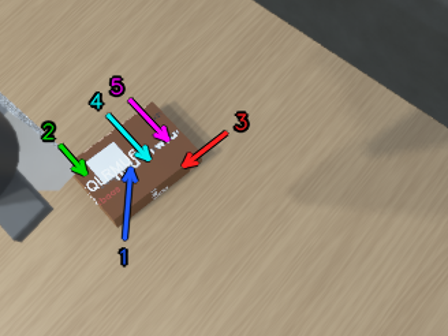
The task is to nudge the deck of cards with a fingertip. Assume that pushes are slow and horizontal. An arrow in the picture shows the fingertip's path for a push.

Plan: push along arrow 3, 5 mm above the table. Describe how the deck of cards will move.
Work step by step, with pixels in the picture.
The push goes from (225, 133) to (184, 165).
In the picture, it goes mostly left.
The center of mass is at (135, 163).
The push's line passes below the center of mass.
Pushing left, below the center of mass, turns it clockwise.
Answer: It slides, and turns clockwise by about 15° (seen from above).
